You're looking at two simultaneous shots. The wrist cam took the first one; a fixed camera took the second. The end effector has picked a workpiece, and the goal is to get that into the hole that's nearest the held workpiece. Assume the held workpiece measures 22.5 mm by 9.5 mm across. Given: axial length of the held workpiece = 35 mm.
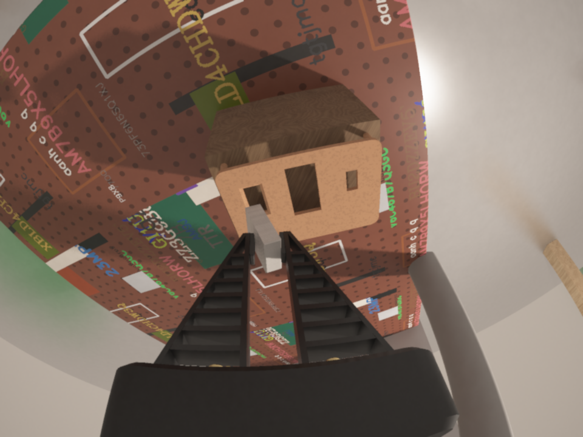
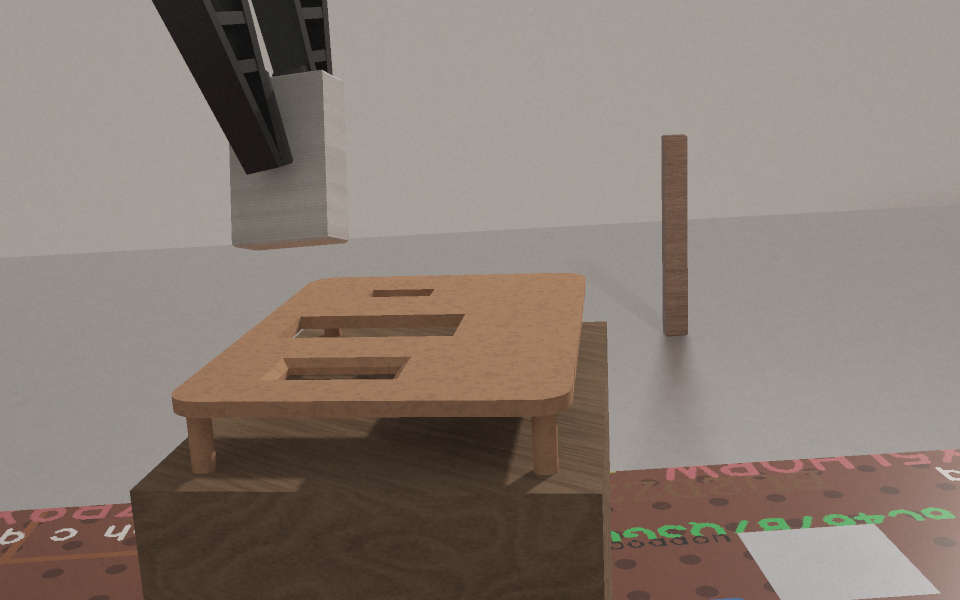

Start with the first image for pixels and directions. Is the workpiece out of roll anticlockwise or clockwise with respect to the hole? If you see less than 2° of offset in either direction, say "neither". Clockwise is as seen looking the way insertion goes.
Clockwise
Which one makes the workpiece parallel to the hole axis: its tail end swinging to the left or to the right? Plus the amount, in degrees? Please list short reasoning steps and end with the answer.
Tip at [253, 220]
30 mm back along its center line: [270, 251]
If it were straight, that would be at [255, 257]
The difference has a component of 14.8 px to the right
At about 1.82 px/mm, that's 14.8 / 1.82 = 8.1 mm
Its tail end leans asin(8.1 / 30) = 16° that way, so its tip points to the left
Answer: Left, 16°
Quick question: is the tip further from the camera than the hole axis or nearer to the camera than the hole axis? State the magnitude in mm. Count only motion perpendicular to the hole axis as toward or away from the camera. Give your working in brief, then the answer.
The first image: tip at [253, 220], hole at [255, 201]
The second image: tip at [290, 245], hole at [337, 368]
Let g be the gap along the axis, d the offset away from the first image's camera, and s the offset to the right in the first image
s ≈ -2.0 mm
In the first image it looks 11.3 mm out along the axis: 0.63 g + 0.77 d + 0.01 s = 11.3
In the second image it looks 26.6 mm out along the axis: 0.96 g - 0.13 d + 0.25 s = 26.6
Solving: g = 27.2 mm, d = -7.6 mm
Answer: Nearer, 7.6 mm
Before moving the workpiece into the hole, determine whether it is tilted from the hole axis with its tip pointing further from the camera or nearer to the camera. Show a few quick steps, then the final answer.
Tip at [253, 220]
30 mm back along its center line: [270, 251]
If it were straight, that would be at [255, 257]
The difference has a component of 3.2 px nearer to the camera
At about 1.17 px/mm, that's 3.2 / 1.17 = 2.7 mm
Its tail end leans asin(2.7 / 30) = 5° that way, so its tip points further from the camera
Answer: Further
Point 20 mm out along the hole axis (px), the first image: [256, 220]
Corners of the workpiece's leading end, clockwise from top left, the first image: [245, 207], [258, 204], [260, 231], [248, 234]
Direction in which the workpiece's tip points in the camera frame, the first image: [-0.40, -0.57, 0.72]
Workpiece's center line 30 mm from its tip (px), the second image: [286, 104]
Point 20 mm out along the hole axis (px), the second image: [329, 277]
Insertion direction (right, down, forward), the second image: [0.05, 0.97, 0.23]
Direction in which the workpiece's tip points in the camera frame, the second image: [0.04, 1.00, -0.06]
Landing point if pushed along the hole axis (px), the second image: [301, 368]
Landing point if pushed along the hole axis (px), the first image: [252, 193]
